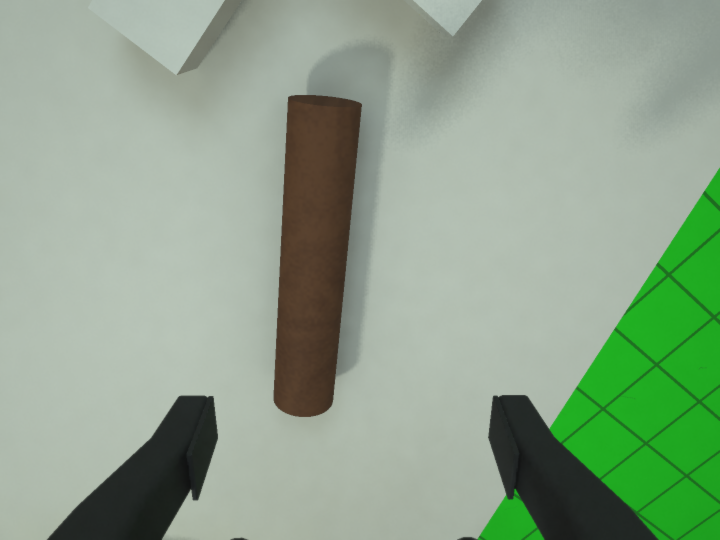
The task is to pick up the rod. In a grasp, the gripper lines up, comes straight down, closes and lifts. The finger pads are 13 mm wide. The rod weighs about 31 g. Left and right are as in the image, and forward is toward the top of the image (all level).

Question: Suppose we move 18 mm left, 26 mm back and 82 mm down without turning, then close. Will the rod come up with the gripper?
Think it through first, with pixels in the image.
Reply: Open fingertips: [221, 342] and [395, 342]
Their height above the table: 6 mm
Way in: clear.
The fingers overlap it by 18 mm from their tips.
Width at the pads: 24 mm
Once gripped, the pads press on it about 5° from head-on.
Weight: about 31 g
Center of mass: [313, 265], 36 mm horizontally from the middle of where it's gripped
The pads can hold that.
Answer: Yes

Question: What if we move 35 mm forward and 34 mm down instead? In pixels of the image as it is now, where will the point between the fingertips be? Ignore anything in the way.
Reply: [353, 238]

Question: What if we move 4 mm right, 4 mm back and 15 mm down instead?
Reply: [366, 393]
